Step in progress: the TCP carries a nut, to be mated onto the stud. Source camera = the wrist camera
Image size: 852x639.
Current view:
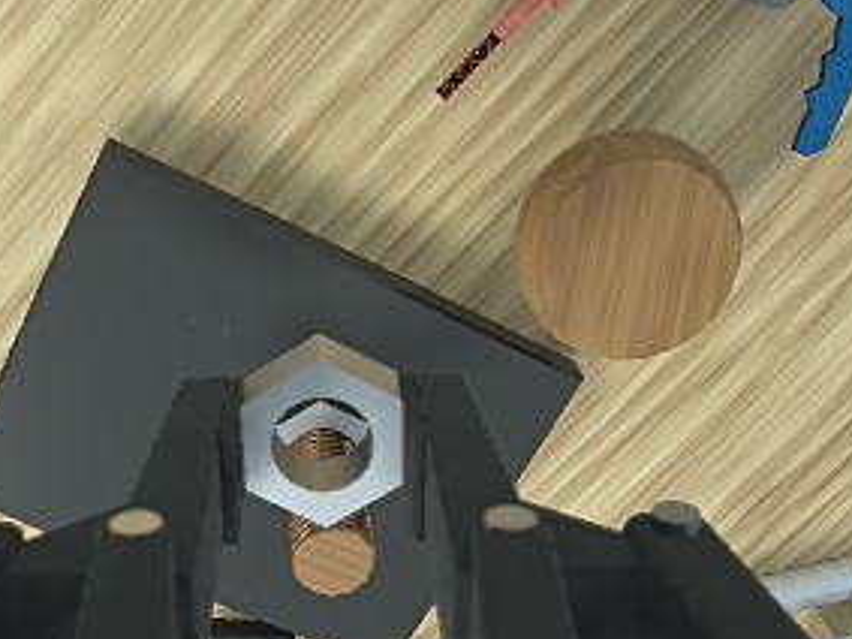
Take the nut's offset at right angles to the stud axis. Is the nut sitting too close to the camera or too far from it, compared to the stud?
Too close
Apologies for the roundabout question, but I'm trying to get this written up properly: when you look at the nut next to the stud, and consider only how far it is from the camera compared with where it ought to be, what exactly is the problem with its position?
It's too close to the camera
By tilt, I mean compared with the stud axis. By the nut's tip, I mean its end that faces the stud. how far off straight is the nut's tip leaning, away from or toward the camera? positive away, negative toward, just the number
+5°
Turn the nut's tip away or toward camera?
toward
